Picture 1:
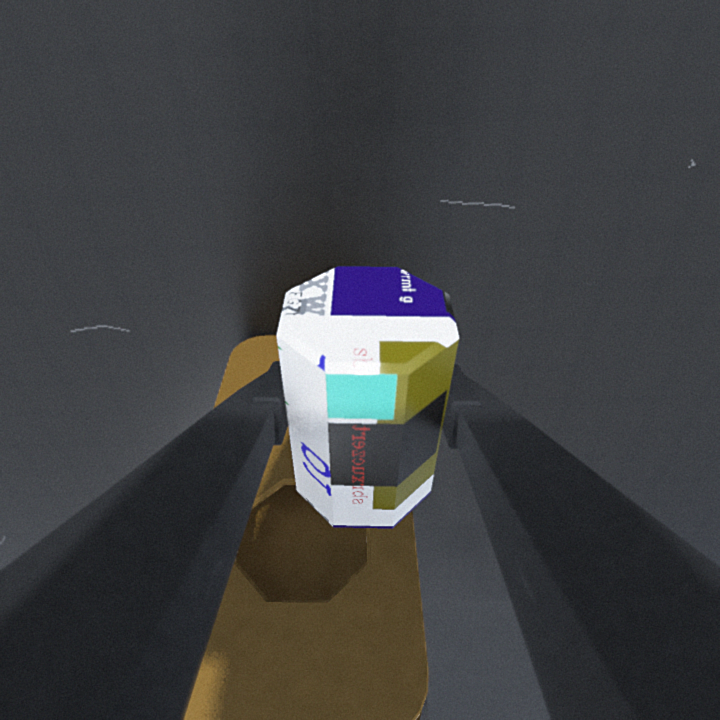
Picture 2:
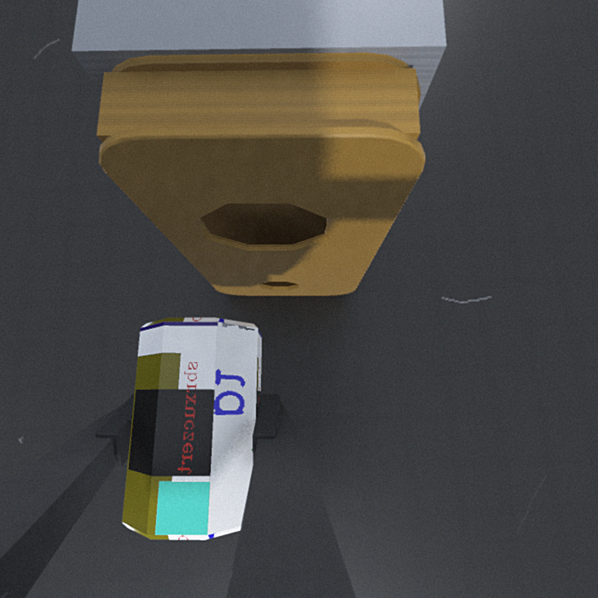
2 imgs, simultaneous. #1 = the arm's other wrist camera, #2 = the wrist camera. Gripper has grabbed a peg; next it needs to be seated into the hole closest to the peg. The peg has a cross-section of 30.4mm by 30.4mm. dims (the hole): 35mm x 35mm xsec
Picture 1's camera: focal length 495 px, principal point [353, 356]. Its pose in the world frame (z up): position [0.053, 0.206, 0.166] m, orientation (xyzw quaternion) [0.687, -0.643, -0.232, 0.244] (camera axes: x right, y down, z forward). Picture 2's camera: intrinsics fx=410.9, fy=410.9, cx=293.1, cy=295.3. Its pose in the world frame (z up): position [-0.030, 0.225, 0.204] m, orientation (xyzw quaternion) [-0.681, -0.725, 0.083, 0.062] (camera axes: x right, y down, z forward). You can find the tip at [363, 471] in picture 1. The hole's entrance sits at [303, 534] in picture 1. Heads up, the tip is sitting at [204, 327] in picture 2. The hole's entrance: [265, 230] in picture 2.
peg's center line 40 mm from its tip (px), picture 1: [366, 343]
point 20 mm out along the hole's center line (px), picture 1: [298, 490]
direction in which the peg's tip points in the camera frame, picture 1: [0.00, 0.75, 0.66]
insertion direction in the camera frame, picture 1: [-0.01, 0.77, 0.63]
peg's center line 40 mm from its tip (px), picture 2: [195, 485]
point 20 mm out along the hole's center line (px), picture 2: [263, 298]
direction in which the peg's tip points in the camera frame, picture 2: [0.00, -0.97, 0.24]
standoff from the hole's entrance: 28.1 mm
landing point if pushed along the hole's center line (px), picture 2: [209, 230]
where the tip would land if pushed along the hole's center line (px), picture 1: [361, 535]
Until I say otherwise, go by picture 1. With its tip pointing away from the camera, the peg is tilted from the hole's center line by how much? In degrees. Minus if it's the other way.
2.2
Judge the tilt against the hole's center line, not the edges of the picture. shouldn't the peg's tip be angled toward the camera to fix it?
yes
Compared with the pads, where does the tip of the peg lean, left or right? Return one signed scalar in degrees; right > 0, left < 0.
0.1
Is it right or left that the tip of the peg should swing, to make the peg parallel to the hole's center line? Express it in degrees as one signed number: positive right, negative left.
-0.3
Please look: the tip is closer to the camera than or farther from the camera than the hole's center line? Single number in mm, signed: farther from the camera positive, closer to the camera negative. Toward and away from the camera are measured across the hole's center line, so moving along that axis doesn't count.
-1.6
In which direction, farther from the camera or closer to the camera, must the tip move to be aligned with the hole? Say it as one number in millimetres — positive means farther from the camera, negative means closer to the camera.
1.6
